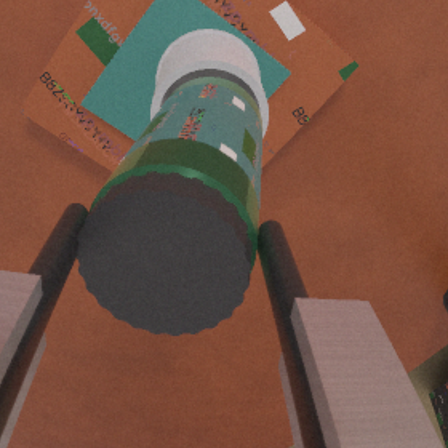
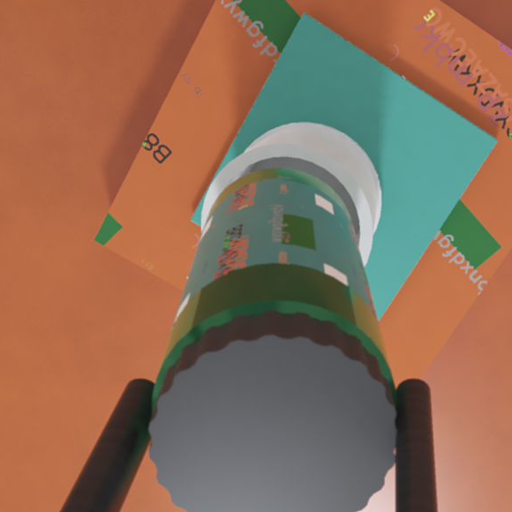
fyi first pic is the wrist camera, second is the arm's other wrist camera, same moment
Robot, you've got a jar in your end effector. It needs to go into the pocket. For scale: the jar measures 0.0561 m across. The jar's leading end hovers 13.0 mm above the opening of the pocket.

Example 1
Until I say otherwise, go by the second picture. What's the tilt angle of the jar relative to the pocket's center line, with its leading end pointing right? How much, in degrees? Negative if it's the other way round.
-8
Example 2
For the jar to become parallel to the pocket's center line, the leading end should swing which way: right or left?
right
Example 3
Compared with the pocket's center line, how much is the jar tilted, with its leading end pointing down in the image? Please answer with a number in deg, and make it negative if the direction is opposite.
-5
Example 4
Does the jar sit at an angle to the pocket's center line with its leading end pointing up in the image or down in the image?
up
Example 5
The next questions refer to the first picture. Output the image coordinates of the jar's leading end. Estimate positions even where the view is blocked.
(211, 126)
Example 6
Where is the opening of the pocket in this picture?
(209, 117)
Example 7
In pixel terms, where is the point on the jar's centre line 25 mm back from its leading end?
(205, 141)
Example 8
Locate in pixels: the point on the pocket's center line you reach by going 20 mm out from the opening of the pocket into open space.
(210, 132)
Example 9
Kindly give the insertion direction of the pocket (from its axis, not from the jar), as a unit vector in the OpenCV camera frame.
[0.04, -0.54, 0.84]
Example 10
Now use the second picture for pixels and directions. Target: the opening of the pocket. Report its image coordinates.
(287, 230)
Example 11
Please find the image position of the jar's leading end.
(280, 239)
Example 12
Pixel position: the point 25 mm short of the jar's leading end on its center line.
(280, 263)
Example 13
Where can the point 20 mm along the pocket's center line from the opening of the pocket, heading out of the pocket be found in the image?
(279, 243)
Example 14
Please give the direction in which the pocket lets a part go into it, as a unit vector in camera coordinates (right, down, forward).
[0.00, -0.32, 0.95]
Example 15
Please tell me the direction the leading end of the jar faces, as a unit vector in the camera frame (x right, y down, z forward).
[-0.14, -0.41, 0.90]
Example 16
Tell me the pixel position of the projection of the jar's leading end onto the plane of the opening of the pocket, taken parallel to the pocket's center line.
(285, 231)
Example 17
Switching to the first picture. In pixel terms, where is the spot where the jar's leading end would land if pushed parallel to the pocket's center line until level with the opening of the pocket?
(210, 116)
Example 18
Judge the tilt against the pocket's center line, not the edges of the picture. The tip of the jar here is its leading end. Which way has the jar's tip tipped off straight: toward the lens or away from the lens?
Away from the lens, by 7°.
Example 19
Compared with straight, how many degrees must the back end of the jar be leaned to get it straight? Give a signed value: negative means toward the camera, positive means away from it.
+7°
